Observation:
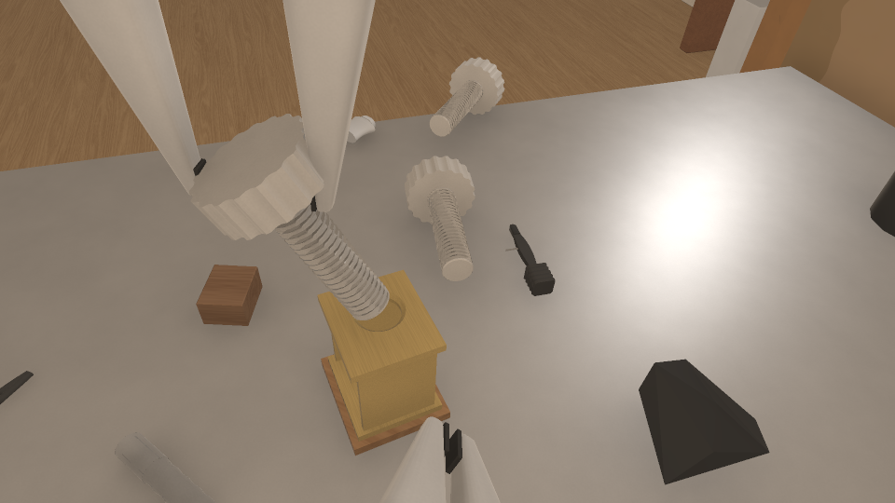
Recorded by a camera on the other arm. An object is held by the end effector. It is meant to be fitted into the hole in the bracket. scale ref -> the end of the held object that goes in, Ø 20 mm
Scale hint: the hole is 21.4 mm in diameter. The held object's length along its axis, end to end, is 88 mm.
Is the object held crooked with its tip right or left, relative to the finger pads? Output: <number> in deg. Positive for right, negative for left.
26
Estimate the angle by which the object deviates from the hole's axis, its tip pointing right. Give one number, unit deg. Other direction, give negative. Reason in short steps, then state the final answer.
Tip at (371, 303)
50 mm back along its center line: (308, 229)
If it were straight, that would be at (365, 218)
The difference has a component of 58.2 px left
At about 2.59 px/mm, that's 58.2 / 2.59 = 22.5 mm
Its tail end leans asin(22.5 / 50) = 27° that way, so its tip points right
Answer: 27
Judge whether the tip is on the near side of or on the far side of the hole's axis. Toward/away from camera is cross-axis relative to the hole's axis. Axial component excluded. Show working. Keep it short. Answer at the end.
Tip at (371, 303), hole at (379, 310)
Gap along the axis ≈ 11.6 mm
Pushed straight in, it lands at (372, 320)
Its miss has a component of 8.9 px to the near side
Scale that way ≈ 1.63 px/mm
Offset = 8.9 / 1.63 = 5.5 mm
Answer: Near side
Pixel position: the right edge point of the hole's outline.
(401, 308)
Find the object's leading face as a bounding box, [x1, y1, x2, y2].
[353, 287, 388, 320]
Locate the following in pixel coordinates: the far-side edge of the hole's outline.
(377, 294)
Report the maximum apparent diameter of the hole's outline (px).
45 px
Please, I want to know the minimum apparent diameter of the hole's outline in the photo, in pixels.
34 px
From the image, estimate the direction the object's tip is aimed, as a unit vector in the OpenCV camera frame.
[0.41, 0.64, 0.65]
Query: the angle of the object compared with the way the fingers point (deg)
27°
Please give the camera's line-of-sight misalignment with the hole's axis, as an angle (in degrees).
41°
